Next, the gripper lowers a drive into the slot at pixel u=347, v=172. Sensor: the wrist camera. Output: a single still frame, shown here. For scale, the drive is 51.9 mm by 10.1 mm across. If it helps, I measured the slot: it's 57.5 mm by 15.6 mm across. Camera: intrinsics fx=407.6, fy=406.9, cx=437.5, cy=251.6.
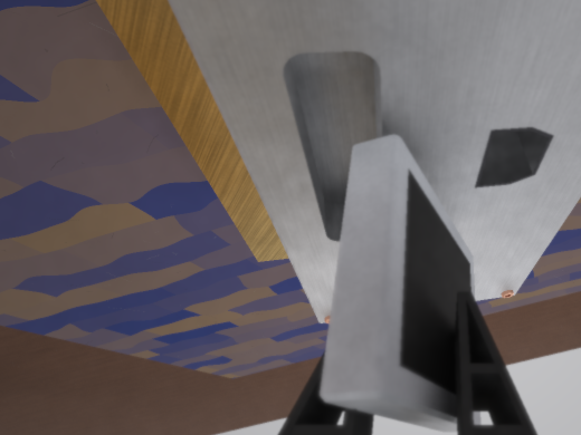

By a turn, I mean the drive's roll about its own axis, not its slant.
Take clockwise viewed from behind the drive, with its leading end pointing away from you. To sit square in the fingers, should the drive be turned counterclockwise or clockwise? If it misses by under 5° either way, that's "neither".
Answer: clockwise
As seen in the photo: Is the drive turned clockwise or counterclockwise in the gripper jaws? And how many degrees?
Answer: 19.9° counterclockwise
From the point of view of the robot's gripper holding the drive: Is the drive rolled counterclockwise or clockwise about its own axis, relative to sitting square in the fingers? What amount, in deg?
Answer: 19.9° counterclockwise
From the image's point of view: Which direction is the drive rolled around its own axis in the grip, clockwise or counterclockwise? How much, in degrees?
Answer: 19.9° counterclockwise
